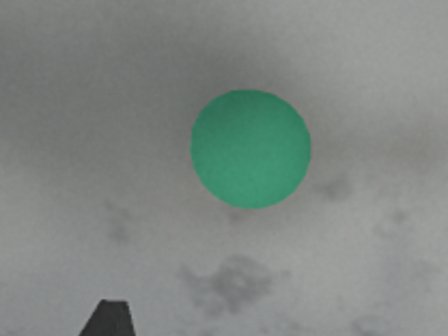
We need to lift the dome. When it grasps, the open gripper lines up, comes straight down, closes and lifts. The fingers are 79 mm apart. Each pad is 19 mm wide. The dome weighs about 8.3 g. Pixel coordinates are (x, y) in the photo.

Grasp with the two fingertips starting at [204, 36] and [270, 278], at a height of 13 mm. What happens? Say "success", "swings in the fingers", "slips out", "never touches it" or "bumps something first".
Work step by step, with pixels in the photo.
Way in: clear.
The fingers overlap it by 5 mm from their tips.
They meet a corner or a slope.
That's too steep for friction to hold.
Answer: slips out
